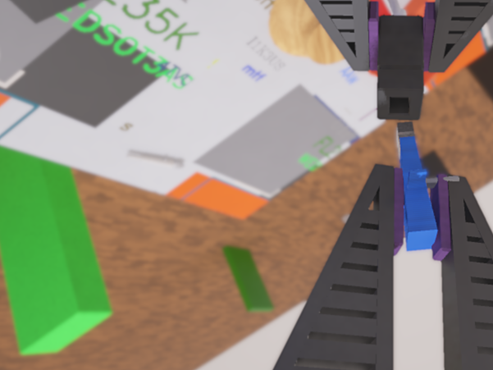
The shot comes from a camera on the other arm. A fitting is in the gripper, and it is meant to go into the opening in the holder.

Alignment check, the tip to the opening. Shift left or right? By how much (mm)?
1.2 mm left
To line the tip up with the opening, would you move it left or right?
Left
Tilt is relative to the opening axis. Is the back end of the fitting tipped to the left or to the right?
right
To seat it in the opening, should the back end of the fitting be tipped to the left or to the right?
left
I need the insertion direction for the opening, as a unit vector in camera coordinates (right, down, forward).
[0.03, -0.91, 0.42]
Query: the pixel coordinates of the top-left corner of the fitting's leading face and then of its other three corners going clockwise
(396, 121), (412, 120), (411, 134), (395, 136)
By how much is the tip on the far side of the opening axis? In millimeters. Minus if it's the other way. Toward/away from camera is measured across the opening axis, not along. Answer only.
4.9
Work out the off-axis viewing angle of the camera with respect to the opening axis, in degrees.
55
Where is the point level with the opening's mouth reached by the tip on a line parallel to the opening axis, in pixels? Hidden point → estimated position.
(404, 117)
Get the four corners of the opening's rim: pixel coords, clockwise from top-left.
(389, 97), (410, 98), (408, 114), (389, 114)
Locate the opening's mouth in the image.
(399, 106)
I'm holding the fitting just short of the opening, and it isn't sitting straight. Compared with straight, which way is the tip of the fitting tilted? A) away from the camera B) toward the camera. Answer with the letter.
A
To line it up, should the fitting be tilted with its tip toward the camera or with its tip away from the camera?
Tilt it 3° with its tip toward the camera.
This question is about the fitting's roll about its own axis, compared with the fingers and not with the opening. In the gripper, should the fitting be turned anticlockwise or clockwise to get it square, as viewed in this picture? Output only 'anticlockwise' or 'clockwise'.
clockwise
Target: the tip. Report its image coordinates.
(404, 128)
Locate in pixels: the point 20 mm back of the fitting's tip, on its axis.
(414, 200)
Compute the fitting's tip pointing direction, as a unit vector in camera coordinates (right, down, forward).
[-0.09, -0.88, 0.47]
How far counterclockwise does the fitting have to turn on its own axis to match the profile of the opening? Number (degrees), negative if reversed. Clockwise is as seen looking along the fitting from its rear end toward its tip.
0
